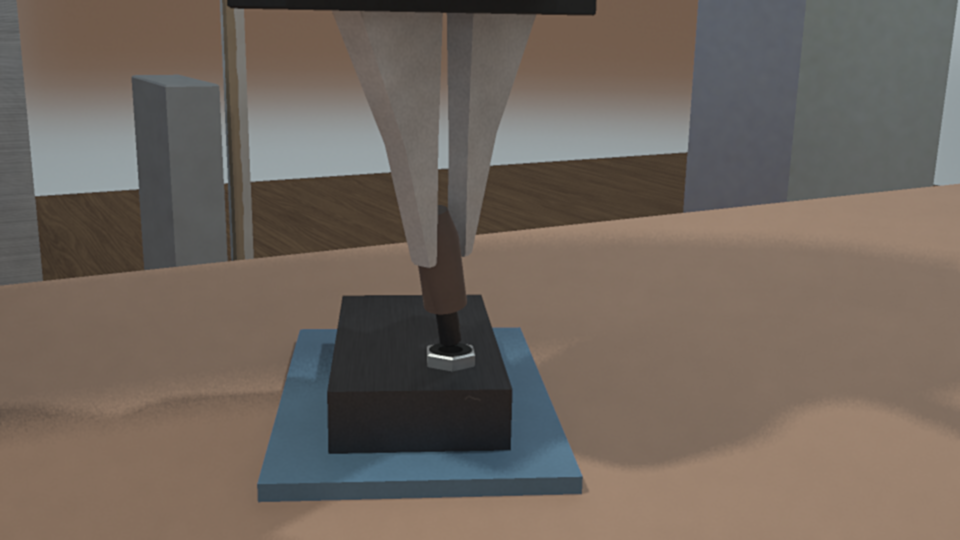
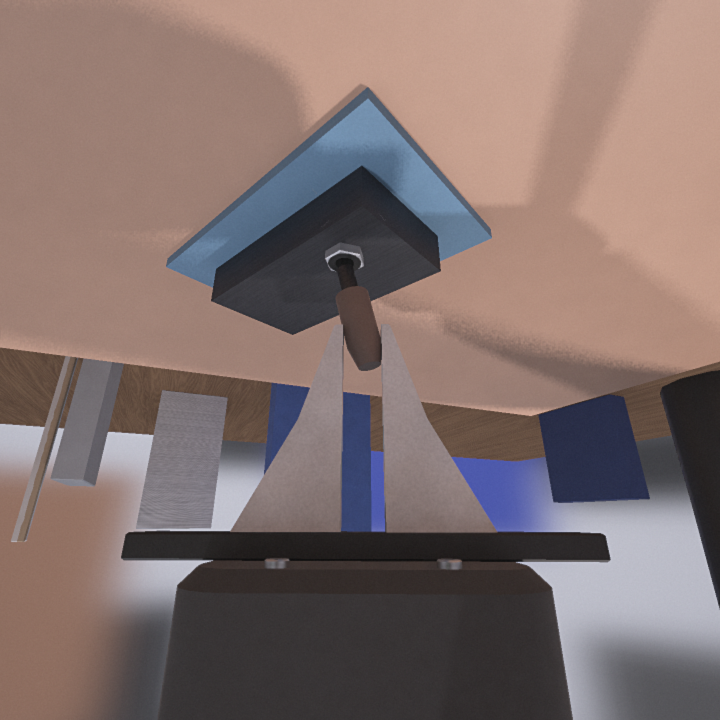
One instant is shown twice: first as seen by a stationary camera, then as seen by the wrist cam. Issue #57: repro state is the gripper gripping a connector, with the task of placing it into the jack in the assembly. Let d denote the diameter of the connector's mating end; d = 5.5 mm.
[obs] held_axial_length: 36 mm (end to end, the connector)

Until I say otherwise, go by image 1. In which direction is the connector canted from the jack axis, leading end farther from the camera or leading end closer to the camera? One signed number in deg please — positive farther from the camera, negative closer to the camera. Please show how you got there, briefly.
If it were straight, the connector would be seen about 71° from end-on
It's seen about 61° from end-on
Its rear end leans 71 - 61 = 10° closer to the camera, so its leading end points farther from the camera
So: 10
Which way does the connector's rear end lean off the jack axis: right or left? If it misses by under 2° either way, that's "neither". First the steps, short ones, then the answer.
Leading end at (450, 343)
20 mm back along its center line: (441, 270)
If it were straight, that would be at (451, 265)
The difference has a component of 10.5 px left
At about 4.13 px/mm, that's 10.5 / 4.13 = 2.5 mm
Its rear end leans asin(2.5 / 20) = 7° that way, so its leading end points right
So: Left
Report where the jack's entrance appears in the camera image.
(450, 349)
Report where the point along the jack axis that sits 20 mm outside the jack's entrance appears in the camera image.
(451, 271)
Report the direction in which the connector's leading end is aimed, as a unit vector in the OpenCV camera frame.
[0.10, 0.90, 0.42]
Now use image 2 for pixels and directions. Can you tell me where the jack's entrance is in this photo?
(344, 263)
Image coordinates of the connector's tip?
(344, 267)
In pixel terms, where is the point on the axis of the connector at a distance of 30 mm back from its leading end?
(365, 349)
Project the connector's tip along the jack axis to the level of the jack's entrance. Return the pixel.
(344, 263)
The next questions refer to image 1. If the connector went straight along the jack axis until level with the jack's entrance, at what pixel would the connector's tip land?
(450, 349)
